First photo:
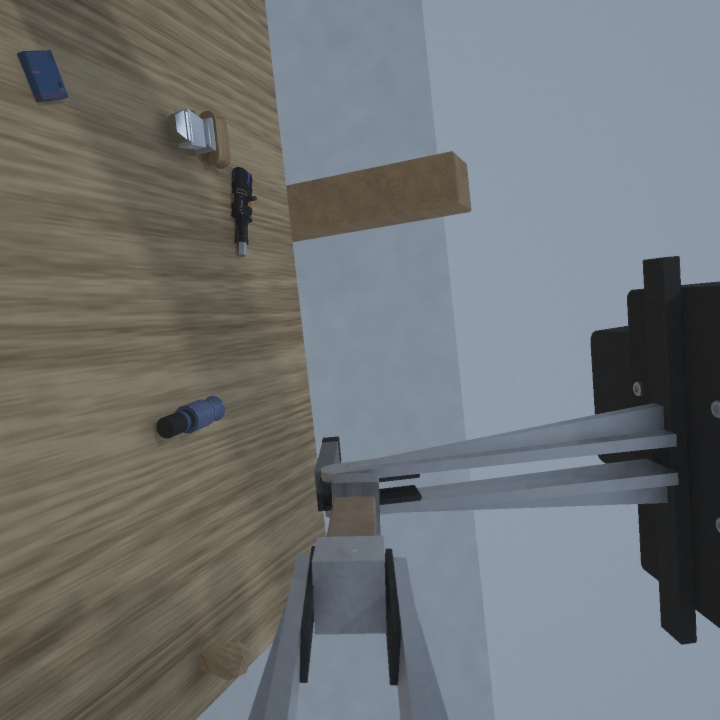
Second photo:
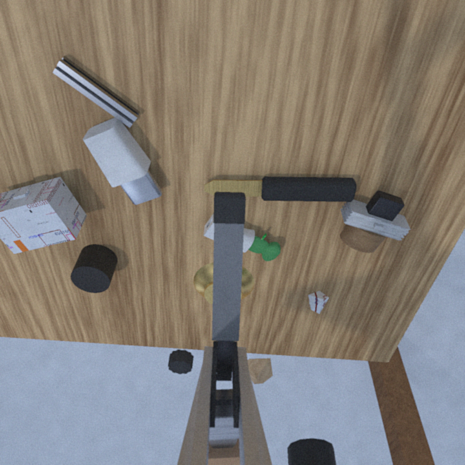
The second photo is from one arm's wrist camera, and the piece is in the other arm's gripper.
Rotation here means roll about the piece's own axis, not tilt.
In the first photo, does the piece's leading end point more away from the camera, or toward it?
Away

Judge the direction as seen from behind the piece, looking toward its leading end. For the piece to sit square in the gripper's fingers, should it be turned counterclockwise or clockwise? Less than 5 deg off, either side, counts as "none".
none

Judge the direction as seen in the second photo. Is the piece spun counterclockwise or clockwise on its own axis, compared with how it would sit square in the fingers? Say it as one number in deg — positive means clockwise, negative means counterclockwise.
4.0

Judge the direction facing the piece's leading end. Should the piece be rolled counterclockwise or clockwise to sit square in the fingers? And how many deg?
Counterclockwise, 4.0 deg
